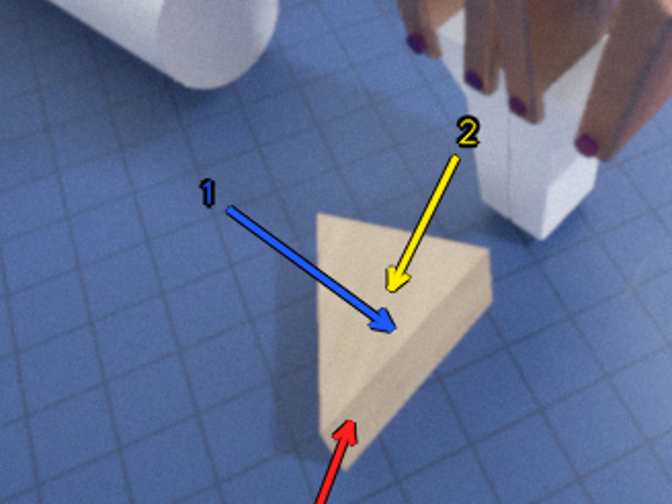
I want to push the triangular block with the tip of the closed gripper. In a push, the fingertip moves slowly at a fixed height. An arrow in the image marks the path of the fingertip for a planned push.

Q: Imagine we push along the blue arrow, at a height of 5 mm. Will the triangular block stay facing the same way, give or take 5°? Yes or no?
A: No
